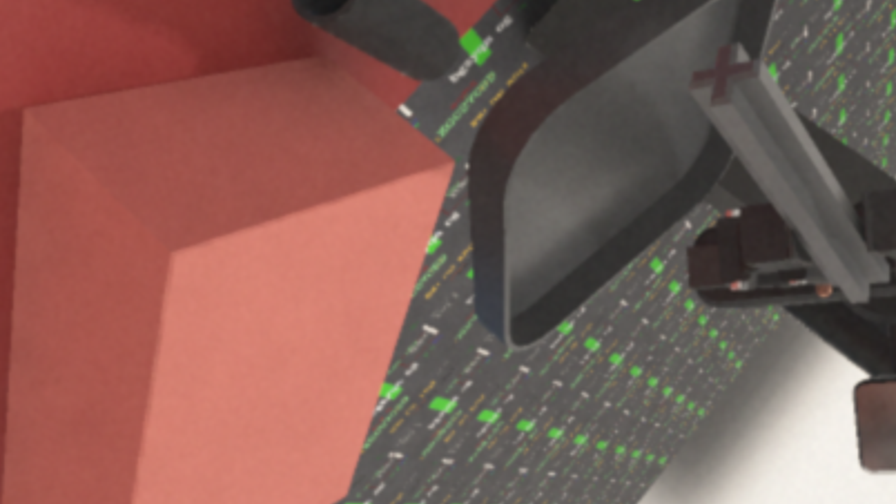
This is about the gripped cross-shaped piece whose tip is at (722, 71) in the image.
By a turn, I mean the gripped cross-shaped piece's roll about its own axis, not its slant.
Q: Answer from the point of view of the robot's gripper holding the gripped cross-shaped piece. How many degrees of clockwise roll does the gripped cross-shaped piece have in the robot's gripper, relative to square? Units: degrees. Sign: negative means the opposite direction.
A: -4.0
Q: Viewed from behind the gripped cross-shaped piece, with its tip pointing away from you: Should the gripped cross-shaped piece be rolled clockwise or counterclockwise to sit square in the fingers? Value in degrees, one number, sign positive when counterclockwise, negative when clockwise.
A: -4.0
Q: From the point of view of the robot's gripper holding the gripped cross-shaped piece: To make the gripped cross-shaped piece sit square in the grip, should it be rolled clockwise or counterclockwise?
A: clockwise
